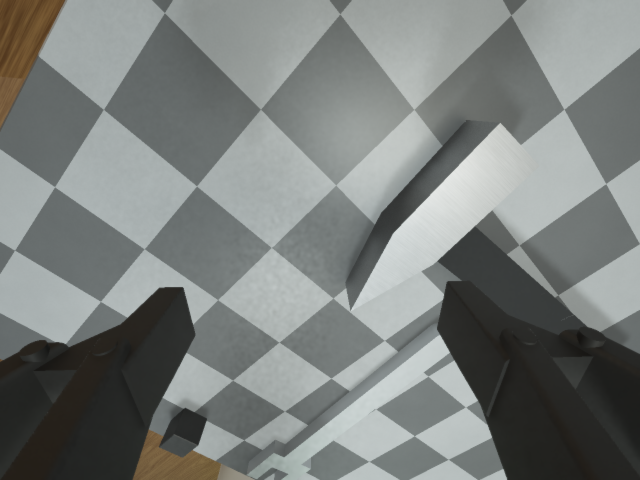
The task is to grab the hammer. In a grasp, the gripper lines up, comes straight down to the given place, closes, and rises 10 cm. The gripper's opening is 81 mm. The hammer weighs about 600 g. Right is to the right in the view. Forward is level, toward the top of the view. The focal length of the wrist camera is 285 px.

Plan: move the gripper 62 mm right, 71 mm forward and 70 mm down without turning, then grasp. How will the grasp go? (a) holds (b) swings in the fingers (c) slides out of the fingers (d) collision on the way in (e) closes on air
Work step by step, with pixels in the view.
Open fingertips: [361, 79] and [543, 77]
Their height above the table: 9 mm
Way in: clear.
Between the pads: nothing. They close 8 mm to the side of it.
Answer: e
